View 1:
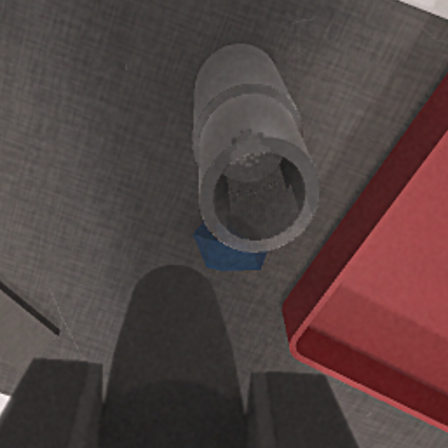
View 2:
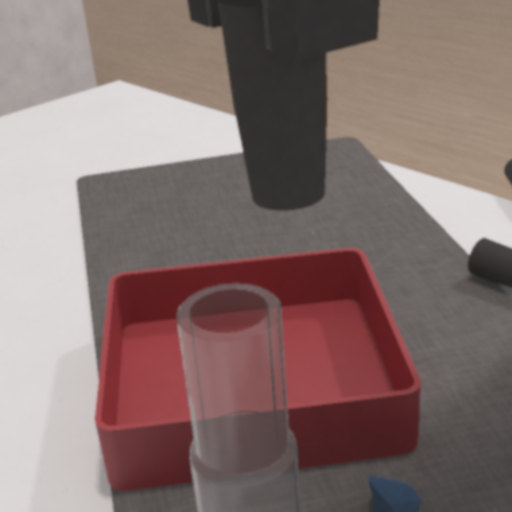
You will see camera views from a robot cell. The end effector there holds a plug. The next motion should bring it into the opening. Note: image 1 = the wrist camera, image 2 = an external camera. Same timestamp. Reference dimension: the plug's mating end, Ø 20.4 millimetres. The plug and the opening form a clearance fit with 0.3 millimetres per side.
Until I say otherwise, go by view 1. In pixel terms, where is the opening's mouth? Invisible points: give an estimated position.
(258, 197)
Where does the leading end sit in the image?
(173, 304)
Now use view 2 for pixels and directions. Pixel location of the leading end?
(288, 194)
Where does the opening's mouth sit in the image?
(228, 310)
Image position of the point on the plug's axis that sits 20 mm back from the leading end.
(281, 110)
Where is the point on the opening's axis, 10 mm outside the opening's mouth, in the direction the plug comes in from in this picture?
(225, 277)
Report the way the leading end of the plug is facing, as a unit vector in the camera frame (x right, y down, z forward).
[0.08, 0.86, 0.50]
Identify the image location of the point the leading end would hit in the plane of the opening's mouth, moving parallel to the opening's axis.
(295, 329)
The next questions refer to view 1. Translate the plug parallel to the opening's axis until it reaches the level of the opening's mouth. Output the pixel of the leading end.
(178, 232)
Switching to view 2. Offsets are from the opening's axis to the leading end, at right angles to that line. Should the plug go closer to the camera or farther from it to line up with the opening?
Farther
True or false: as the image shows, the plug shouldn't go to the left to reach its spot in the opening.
False
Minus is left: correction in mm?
-17 mm
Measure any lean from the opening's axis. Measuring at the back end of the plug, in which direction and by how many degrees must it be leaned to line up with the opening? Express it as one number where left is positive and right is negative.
-2°
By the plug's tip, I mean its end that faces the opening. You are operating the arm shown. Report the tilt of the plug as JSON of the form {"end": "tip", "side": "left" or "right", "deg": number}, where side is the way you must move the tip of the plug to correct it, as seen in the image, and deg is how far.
{"end": "tip", "side": "left", "deg": 2}
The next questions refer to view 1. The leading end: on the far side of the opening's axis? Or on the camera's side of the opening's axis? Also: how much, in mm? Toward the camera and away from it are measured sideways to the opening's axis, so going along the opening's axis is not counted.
7 mm to the far side
